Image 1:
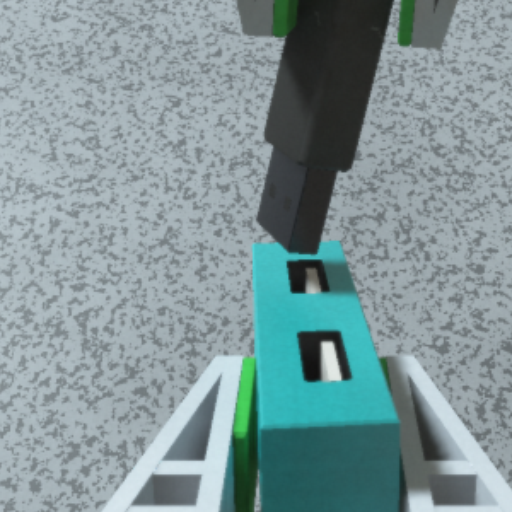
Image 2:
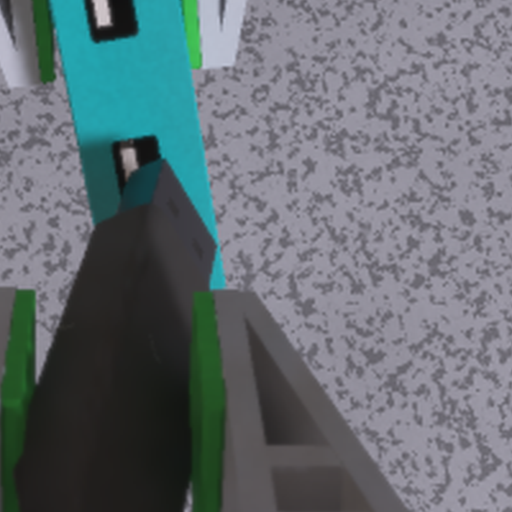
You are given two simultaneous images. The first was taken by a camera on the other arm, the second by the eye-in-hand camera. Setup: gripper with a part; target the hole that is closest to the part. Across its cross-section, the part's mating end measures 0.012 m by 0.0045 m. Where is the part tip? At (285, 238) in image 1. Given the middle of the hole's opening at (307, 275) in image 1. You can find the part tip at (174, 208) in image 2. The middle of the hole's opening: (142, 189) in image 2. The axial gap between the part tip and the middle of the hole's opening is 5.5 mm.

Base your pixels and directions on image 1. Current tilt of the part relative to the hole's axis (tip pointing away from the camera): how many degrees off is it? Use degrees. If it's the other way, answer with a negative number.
-1

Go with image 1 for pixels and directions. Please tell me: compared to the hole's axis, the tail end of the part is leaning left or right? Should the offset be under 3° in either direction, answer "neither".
right

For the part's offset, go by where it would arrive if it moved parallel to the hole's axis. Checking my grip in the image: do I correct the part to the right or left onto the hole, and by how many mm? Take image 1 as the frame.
Right, 3.0 mm

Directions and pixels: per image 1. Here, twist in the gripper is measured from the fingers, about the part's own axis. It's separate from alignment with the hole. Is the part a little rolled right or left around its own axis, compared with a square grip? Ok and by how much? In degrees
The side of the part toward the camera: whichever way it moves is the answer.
right, 30°

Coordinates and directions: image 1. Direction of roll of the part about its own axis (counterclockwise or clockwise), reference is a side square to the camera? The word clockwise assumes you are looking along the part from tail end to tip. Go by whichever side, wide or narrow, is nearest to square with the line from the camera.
counterclockwise

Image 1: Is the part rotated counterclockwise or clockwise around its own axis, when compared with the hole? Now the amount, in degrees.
counterclockwise, 20°

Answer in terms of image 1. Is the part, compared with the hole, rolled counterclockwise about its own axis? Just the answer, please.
yes
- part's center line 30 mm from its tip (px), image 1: (336, 23)
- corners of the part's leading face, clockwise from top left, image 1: (254, 221), (283, 224), (317, 255), (287, 253)
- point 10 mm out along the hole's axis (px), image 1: (306, 206)
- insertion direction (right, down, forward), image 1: [0.00, 0.97, 0.23]
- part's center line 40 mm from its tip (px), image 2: (107, 456)
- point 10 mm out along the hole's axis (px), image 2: (150, 232)
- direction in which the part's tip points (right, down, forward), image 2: [0.18, -0.38, 0.91]
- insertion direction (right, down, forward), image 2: [-0.06, -0.34, 0.94]
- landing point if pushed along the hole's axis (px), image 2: (169, 185)
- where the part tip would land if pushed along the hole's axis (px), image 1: (285, 276)
